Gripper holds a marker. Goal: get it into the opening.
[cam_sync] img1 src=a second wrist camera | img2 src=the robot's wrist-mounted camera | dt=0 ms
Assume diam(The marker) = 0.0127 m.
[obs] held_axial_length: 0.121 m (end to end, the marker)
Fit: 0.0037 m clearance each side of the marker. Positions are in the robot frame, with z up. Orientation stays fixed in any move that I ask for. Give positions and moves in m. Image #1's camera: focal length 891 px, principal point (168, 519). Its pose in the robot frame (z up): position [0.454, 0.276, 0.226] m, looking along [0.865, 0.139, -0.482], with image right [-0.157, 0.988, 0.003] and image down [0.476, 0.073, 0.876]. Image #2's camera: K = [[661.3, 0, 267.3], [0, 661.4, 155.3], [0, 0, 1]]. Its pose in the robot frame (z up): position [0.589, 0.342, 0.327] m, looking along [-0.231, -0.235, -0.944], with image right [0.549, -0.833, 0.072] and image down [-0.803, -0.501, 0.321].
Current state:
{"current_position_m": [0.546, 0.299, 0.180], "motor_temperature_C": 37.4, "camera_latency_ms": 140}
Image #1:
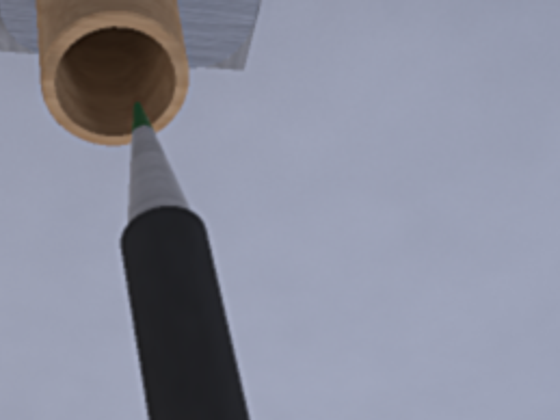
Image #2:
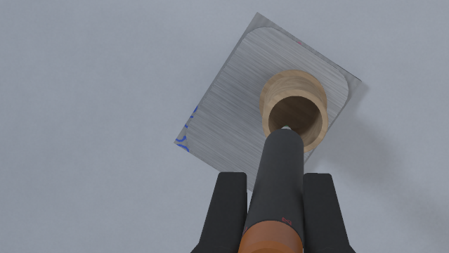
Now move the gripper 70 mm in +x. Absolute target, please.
[0.616, 0.299, 0.180]
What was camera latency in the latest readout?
140 ms
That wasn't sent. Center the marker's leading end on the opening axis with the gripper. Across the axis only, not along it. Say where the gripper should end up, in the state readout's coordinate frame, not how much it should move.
[0.548, 0.296, 0.180]
